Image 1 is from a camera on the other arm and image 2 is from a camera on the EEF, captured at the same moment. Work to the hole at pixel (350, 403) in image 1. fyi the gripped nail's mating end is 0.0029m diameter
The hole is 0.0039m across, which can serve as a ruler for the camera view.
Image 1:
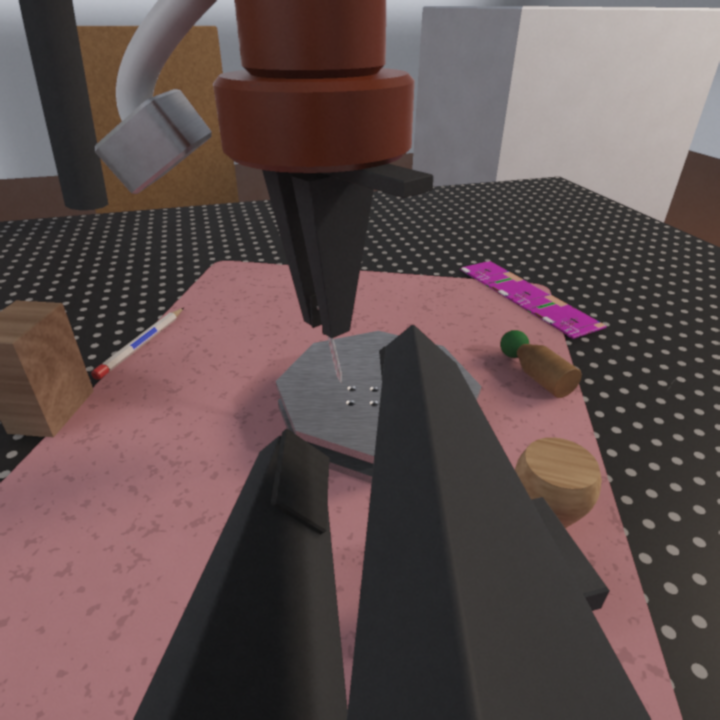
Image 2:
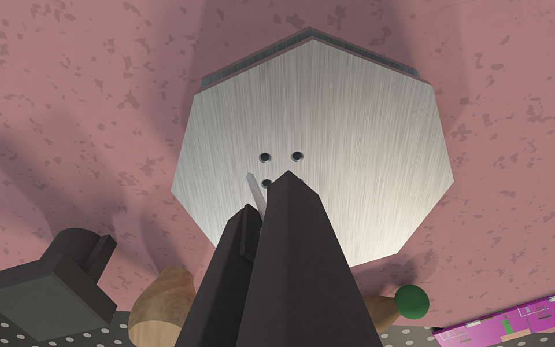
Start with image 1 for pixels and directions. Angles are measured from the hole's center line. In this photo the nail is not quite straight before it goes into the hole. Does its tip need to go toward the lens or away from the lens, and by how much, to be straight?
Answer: Away from the lens, 14°
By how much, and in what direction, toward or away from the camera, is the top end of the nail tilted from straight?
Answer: 14° away from the camera
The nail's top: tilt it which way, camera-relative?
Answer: Toward the camera.
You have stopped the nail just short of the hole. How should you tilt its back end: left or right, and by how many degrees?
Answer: Right, 12°
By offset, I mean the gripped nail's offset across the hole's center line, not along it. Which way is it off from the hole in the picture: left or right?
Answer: Left
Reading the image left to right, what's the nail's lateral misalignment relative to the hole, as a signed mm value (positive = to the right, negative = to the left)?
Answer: -5 mm
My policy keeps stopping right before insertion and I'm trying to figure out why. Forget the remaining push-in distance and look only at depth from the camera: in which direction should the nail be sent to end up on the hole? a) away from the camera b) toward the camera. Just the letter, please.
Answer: a
